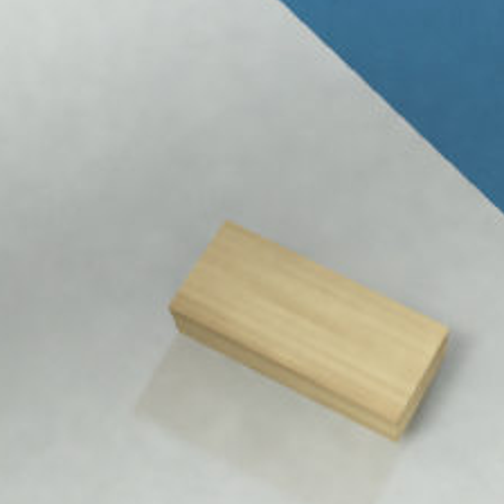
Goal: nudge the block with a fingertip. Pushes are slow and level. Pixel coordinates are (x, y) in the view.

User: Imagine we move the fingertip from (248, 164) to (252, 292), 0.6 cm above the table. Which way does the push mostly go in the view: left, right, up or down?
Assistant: down

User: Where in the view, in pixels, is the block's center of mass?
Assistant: (310, 329)

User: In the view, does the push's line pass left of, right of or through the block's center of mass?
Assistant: Left of it

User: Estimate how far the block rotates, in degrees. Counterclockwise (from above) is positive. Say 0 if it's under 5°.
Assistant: 28
